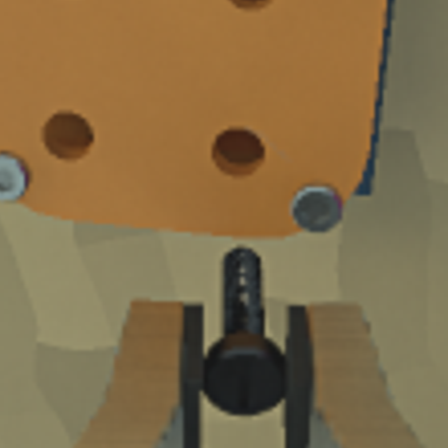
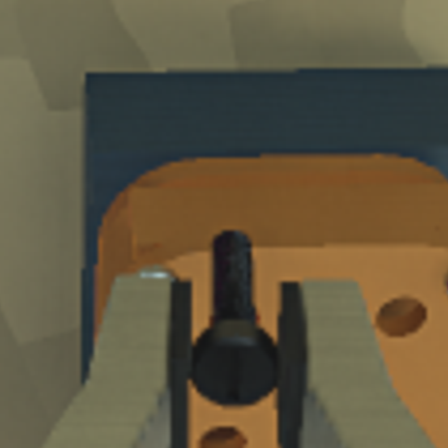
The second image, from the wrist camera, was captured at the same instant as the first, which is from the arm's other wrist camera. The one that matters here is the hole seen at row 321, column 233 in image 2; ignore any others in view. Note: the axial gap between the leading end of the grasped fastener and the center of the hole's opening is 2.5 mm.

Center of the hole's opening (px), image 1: (238, 152)
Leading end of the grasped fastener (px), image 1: (241, 262)
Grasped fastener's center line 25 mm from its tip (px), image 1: (244, 380)
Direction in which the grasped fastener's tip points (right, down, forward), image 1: [0.07, -0.53, 0.84]
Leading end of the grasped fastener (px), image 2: (231, 246)
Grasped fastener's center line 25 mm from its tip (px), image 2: (234, 370)
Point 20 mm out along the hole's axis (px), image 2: (256, 431)
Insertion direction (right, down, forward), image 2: [-0.05, -0.61, 0.79]
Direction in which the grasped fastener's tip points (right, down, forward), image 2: [0.07, -0.53, 0.84]
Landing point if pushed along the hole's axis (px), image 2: (228, 233)
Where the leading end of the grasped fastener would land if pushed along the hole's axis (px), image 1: (243, 254)

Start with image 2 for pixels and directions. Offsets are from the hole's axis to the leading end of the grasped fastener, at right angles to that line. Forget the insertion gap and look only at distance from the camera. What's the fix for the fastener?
Move it away from the camera.

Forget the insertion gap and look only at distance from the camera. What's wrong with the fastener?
Too close to the camera.

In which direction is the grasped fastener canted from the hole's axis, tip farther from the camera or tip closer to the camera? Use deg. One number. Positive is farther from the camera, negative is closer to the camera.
6.6

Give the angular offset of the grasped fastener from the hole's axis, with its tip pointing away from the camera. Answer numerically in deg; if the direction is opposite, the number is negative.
6.6

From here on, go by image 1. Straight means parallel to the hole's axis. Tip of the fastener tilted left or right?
Left

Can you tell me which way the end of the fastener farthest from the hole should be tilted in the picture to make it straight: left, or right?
Left

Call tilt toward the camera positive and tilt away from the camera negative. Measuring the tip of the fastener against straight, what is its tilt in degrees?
+4.0°

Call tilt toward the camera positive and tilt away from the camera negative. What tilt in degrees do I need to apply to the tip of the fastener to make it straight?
-4.0°

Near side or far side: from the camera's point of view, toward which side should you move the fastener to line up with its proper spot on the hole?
Near side

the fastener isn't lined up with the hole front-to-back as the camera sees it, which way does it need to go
forward, toward the camera
